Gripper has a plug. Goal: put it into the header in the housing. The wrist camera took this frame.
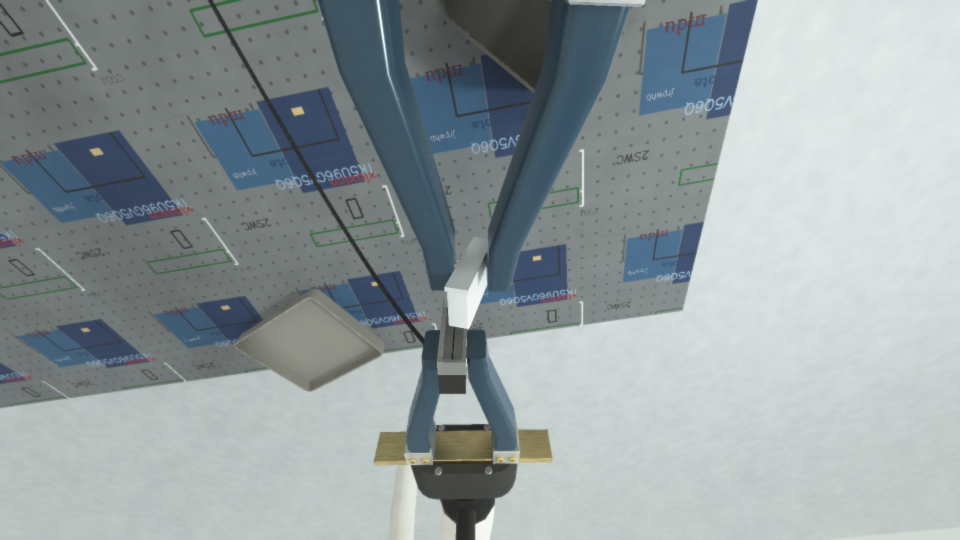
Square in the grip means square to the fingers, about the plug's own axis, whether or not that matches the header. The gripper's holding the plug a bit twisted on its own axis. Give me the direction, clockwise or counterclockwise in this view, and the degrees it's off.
Clockwise, 15°
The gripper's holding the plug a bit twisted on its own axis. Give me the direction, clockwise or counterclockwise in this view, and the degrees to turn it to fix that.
Counterclockwise, 15°
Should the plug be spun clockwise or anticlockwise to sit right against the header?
anticlockwise
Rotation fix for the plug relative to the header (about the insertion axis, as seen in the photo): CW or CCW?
CCW
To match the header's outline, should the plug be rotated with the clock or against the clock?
against
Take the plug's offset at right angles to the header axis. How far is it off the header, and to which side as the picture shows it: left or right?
8 mm to the right
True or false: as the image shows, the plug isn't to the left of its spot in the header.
True
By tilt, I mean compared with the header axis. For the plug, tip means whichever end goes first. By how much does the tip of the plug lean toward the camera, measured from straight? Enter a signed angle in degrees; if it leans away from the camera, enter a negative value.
5°
